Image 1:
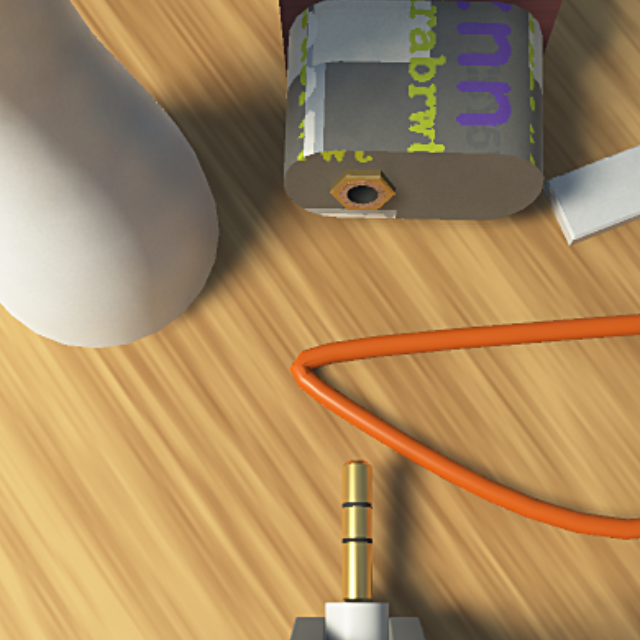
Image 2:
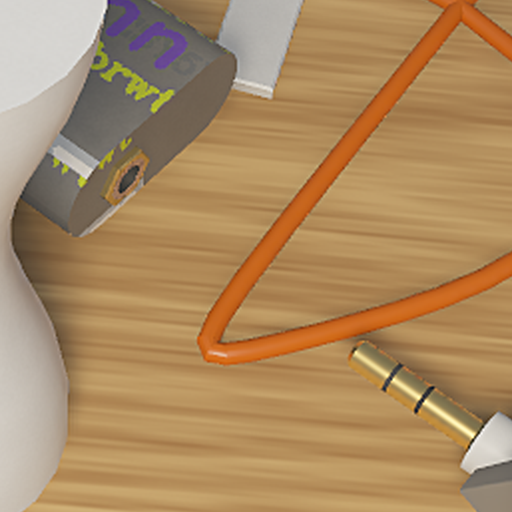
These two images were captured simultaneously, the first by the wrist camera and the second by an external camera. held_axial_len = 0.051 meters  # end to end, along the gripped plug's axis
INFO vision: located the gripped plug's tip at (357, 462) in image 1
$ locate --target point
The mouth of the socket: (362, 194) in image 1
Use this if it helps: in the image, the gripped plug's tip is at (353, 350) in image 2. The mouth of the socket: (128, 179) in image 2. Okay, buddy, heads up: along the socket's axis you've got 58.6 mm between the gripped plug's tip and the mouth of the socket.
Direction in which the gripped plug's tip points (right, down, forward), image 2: [-0.78, -0.53, 0.33]
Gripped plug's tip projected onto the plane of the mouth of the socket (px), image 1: (362, 205)
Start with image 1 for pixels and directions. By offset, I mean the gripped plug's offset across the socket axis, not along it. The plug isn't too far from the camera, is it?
Yes, it is.
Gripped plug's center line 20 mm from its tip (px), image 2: (437, 409)
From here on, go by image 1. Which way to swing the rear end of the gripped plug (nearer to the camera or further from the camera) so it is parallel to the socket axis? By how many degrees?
2 degrees nearer
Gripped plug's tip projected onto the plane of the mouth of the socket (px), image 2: (127, 190)
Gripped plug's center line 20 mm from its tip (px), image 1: (357, 555)
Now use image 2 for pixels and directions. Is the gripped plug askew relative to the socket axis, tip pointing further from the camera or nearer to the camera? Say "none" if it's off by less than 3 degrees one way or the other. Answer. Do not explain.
none
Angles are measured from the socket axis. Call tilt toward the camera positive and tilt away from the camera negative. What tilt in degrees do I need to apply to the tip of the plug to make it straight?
-2°
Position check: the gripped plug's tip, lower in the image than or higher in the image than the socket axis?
Lower
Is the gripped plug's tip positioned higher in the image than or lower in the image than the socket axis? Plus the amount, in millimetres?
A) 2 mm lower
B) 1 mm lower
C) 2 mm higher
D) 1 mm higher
A
